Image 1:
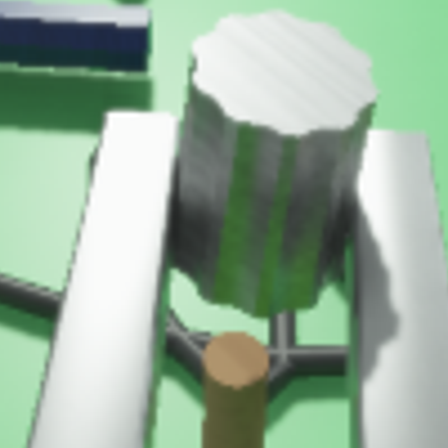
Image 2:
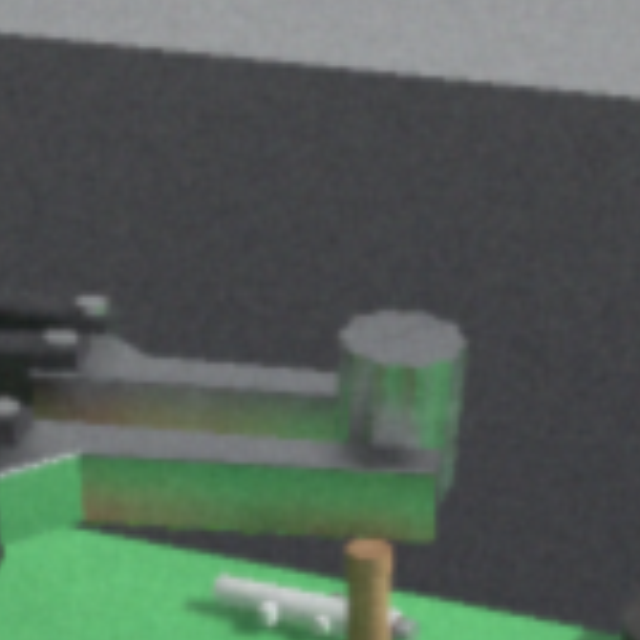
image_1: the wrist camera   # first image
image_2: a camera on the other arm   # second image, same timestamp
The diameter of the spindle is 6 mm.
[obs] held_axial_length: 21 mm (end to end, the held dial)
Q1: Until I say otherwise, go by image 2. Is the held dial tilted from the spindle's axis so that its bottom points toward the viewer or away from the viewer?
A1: away

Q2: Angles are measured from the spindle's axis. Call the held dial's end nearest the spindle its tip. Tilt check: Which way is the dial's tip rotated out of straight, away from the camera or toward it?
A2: The tip is rotated 6° away from the camera.
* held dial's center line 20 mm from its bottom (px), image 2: (403, 342)

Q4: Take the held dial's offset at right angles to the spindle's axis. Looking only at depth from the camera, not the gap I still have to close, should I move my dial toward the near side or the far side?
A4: Toward the far side.

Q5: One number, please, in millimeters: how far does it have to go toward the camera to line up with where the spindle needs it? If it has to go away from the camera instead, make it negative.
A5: -2 mm
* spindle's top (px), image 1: (236, 358)
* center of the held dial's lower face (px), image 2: (391, 479)
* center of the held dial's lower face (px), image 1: (253, 248)
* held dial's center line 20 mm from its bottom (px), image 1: (283, 75)
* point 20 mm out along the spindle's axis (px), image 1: (241, 204)
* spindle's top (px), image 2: (369, 548)
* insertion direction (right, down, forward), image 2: [-0.02, 0.87, 0.49]

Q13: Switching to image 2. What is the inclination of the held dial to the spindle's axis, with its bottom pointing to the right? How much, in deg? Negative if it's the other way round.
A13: -3

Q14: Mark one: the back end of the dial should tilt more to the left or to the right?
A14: left
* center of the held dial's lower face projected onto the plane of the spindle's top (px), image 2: (389, 554)
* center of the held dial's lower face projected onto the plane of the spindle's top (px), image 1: (250, 331)
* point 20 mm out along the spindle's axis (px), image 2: (372, 412)
